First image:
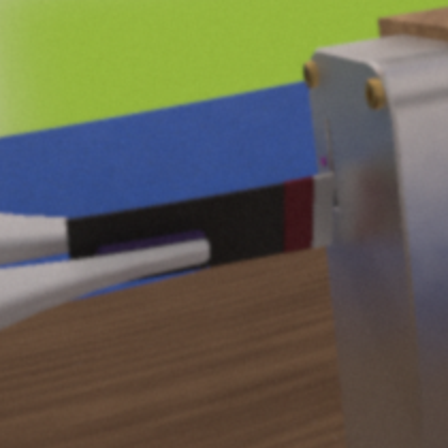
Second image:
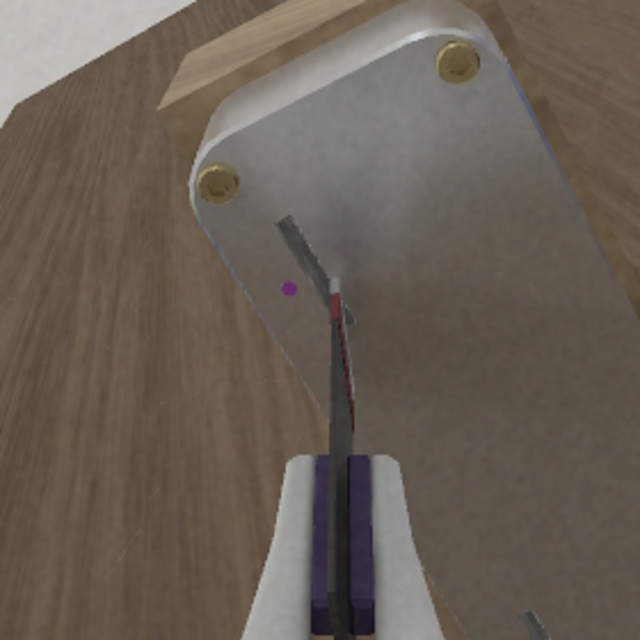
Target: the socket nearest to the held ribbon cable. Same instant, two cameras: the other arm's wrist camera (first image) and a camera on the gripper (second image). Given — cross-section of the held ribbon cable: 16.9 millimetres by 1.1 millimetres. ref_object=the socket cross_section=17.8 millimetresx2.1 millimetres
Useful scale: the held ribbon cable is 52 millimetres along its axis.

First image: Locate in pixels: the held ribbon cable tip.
(332, 208)
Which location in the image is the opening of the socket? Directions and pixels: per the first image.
(331, 164)
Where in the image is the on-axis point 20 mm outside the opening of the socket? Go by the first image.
(233, 183)
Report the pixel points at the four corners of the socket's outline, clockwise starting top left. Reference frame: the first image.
(325, 119), (328, 121), (338, 209), (334, 207)
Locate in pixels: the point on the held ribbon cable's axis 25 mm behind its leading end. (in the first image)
(209, 232)
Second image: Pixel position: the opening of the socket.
(316, 274)
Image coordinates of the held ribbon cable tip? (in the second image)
(342, 333)
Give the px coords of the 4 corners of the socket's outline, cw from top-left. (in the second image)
(276, 224), (290, 217), (355, 323), (341, 330)
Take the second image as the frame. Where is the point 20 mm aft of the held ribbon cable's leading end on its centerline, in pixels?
(342, 428)
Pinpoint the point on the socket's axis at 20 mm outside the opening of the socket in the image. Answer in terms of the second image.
(312, 361)
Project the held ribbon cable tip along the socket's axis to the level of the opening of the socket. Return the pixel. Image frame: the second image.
(342, 331)
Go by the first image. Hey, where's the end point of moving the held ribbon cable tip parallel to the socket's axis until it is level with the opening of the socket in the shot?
(334, 208)
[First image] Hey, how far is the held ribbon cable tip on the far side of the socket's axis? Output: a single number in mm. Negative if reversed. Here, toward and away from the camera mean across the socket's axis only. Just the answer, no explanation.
3
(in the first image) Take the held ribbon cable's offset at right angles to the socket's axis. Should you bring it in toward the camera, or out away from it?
In toward the camera
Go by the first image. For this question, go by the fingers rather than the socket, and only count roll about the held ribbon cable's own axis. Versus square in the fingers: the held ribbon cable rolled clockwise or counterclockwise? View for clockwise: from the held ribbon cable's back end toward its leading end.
counterclockwise
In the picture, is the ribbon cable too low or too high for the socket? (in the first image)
It's too low in the picture.
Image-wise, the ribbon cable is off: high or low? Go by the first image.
Low
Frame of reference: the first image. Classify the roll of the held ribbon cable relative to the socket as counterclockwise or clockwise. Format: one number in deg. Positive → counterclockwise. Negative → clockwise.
-21.7
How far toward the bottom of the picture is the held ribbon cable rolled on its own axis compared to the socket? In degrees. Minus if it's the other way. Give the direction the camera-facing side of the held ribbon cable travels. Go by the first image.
21.7
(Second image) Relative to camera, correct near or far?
Near
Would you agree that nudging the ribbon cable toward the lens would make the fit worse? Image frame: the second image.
No
